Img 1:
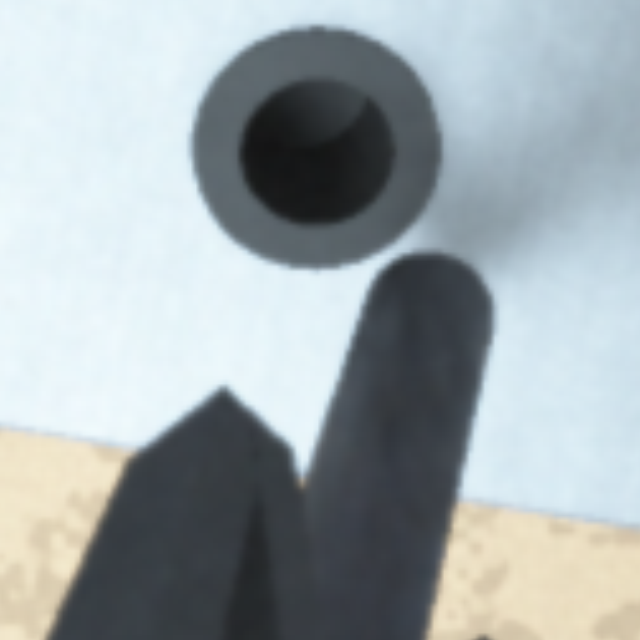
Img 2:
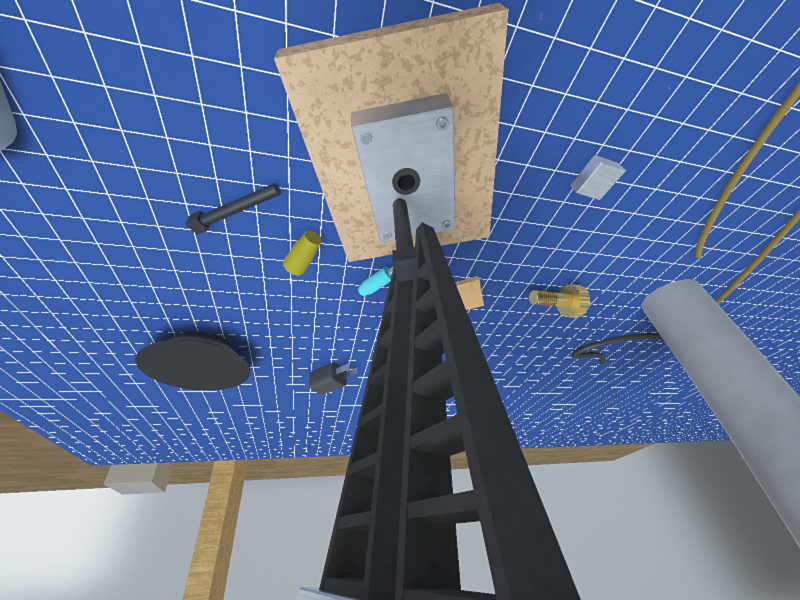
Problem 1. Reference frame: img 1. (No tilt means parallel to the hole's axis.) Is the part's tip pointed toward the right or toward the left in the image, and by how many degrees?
Toward the right, 12°

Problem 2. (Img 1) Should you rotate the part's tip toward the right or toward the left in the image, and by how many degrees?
Toward the left, 12°

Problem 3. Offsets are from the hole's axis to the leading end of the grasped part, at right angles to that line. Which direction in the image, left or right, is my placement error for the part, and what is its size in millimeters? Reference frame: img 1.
Right, 3.5 mm

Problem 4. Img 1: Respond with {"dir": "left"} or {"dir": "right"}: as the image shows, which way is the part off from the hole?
{"dir": "right"}

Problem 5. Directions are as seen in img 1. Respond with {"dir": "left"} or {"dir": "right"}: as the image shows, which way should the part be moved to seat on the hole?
{"dir": "left"}

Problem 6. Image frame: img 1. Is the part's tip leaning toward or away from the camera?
It's leaning away from the camera.

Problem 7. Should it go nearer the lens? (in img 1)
Yes

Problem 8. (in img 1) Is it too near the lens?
No

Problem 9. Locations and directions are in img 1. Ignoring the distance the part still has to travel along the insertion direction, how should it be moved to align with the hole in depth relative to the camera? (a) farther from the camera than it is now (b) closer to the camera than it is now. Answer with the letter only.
b
